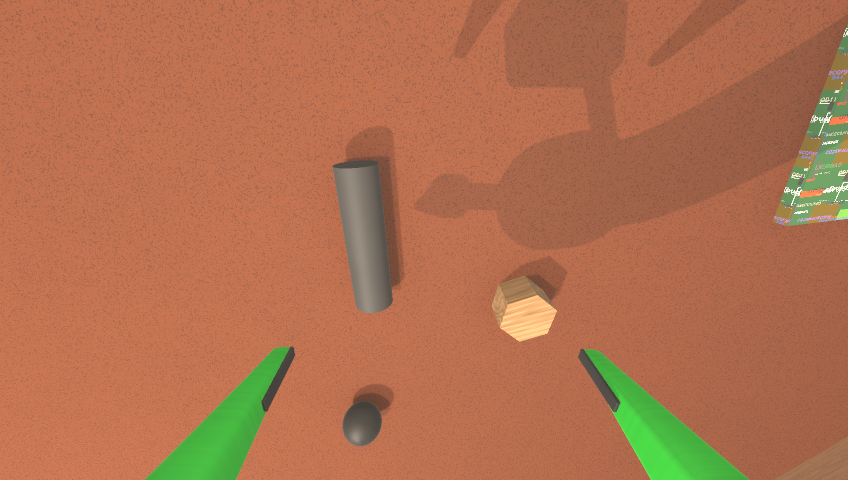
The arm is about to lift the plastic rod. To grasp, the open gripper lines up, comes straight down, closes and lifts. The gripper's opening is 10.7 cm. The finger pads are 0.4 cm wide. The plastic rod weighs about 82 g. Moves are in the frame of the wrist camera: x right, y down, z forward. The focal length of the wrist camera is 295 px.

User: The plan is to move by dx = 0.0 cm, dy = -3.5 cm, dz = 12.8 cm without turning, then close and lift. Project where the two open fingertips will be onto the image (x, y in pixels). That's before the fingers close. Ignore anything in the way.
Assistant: [363, 246] and [496, 249]

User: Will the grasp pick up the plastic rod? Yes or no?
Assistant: No
